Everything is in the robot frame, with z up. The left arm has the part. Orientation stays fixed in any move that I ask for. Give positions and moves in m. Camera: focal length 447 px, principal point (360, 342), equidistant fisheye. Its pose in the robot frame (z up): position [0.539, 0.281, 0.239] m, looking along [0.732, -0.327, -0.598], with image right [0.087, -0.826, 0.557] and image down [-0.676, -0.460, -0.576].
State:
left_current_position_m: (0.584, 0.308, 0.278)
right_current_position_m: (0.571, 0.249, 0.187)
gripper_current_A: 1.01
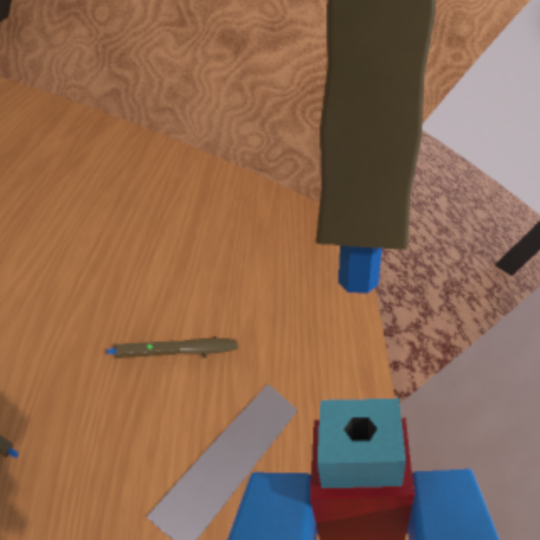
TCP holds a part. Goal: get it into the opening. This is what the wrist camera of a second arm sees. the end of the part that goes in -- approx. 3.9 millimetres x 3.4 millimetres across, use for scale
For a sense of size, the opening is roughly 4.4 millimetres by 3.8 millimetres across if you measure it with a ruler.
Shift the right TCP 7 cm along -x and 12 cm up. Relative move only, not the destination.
(-0.070, 0.000, 0.120)
